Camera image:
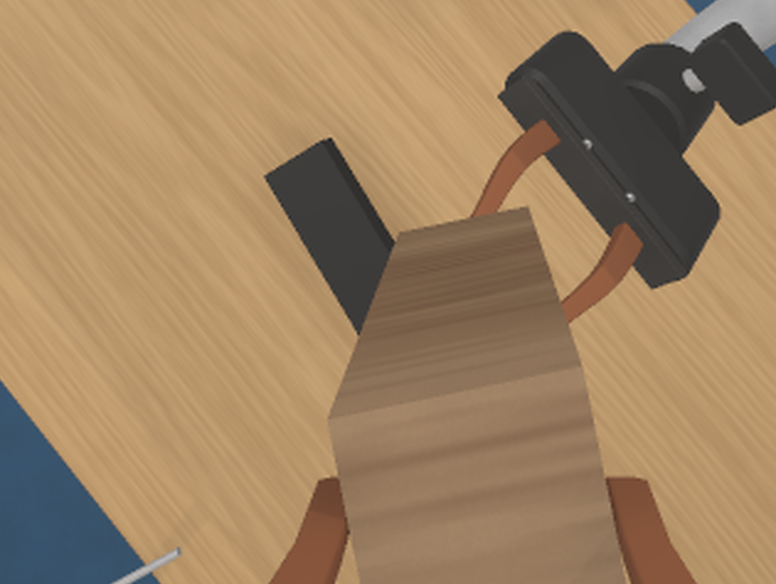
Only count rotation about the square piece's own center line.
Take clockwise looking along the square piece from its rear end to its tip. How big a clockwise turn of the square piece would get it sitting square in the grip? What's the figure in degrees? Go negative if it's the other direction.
+11
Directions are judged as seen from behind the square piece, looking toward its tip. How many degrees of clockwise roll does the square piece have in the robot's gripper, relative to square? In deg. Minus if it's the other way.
-11
